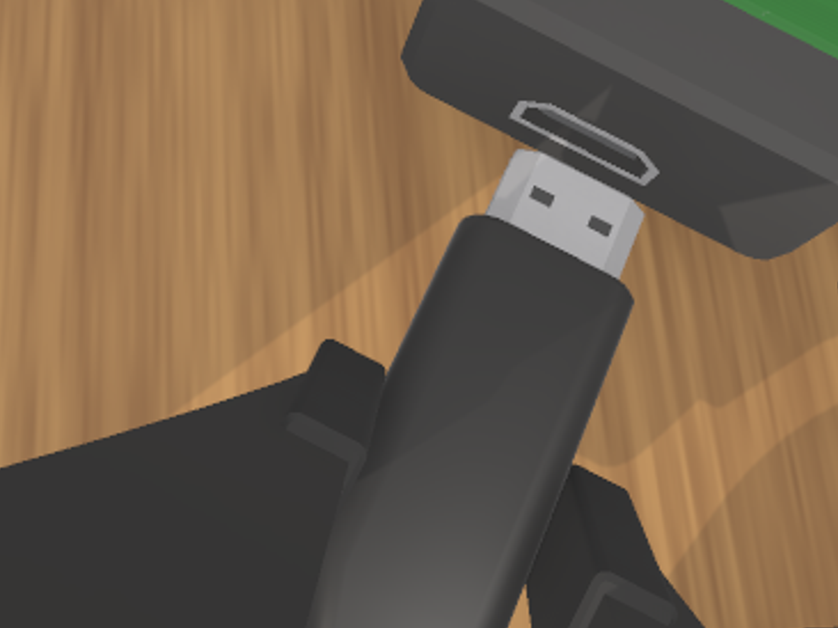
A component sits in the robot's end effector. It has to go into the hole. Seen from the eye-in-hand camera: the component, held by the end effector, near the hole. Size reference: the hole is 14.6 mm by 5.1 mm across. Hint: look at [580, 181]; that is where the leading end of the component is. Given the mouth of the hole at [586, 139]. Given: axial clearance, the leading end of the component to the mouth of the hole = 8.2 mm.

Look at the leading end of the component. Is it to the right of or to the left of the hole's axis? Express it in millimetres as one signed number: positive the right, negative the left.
+1.1

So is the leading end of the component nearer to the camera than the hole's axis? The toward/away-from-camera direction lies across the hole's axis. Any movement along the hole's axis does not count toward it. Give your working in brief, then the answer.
Tip at [580, 181], hole at [586, 139]
Gap along the axis ≈ 8.2 mm
Pushed straight in, it lands at [609, 113]
Its miss has a component of 33.1 px nearer to the camera
Scale that way ≈ 4.42 px/mm
Offset = 33.1 / 4.42 = 7.5 mm
So: Yes
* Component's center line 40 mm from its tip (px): [407, 579]
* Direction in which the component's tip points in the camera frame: [0.41, -0.79, 0.46]
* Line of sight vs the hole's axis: 63 degrees
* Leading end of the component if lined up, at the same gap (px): [558, 204]
